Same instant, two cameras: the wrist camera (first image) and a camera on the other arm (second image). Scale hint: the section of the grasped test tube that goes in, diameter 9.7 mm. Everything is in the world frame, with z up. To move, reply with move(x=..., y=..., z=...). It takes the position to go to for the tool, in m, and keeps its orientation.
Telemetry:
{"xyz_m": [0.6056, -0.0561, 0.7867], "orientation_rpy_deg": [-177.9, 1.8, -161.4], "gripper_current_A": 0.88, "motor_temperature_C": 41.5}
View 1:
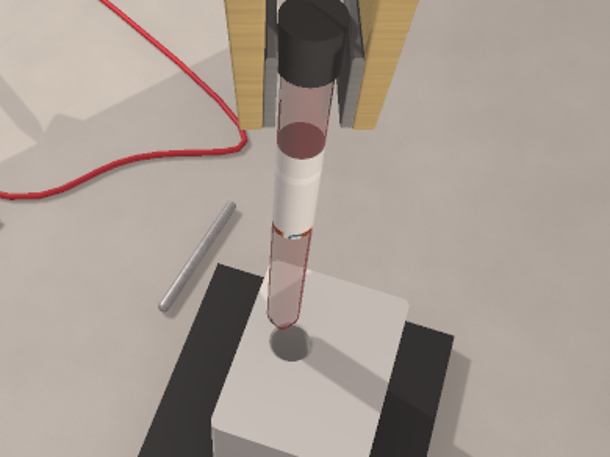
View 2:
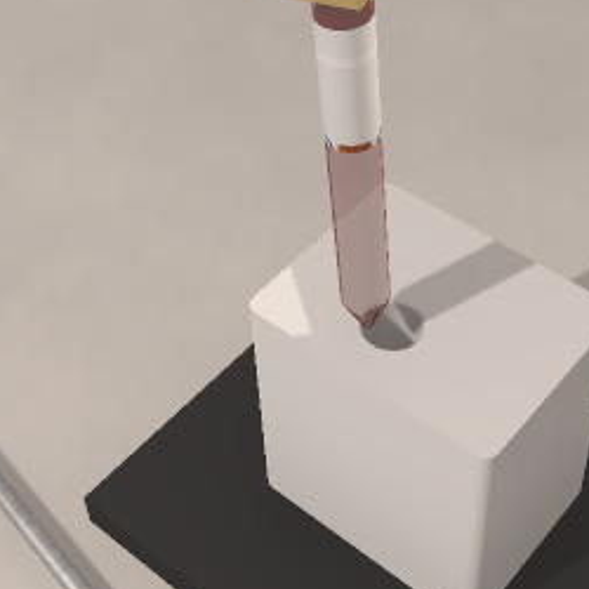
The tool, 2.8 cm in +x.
move(x=0.6336, y=-0.0561, z=0.7867)
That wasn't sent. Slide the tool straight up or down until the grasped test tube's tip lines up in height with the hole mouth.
move(x=0.6056, y=-0.0561, z=0.7849)
